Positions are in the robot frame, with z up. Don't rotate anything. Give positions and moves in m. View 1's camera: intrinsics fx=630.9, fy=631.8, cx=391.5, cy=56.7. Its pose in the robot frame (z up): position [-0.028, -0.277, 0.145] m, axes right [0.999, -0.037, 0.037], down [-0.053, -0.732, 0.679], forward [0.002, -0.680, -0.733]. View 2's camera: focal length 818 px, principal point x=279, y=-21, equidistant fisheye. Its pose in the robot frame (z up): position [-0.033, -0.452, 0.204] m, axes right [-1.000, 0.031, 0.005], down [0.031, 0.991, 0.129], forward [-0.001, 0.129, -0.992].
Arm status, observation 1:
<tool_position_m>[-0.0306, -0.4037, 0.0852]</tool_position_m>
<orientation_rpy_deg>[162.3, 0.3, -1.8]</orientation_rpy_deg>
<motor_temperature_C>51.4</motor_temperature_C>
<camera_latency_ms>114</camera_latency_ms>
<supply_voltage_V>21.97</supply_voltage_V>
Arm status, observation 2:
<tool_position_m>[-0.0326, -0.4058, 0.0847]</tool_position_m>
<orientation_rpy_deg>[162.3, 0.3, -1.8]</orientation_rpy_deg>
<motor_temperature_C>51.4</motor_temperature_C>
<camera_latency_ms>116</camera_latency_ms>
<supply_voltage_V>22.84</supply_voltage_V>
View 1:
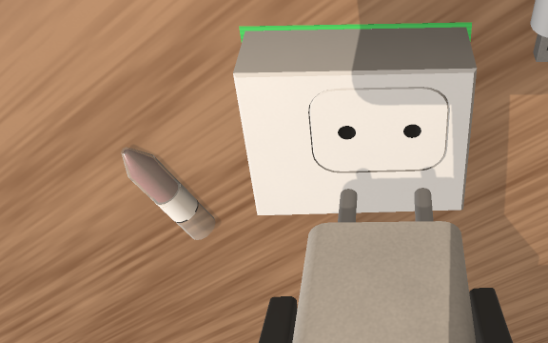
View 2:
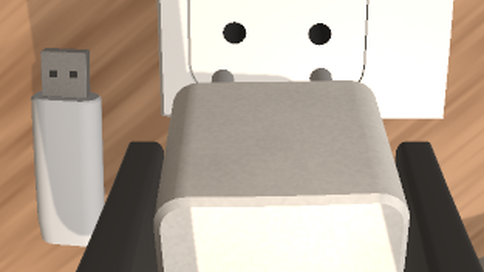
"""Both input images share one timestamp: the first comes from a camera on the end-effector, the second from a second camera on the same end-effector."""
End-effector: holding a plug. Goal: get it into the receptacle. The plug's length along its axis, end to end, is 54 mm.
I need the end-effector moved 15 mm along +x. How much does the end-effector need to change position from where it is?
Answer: [0.0150, 0.0000, 0.0000]
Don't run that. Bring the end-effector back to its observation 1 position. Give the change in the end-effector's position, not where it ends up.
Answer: [0.0020, 0.0021, 0.0005]
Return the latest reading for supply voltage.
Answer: 22.84 V
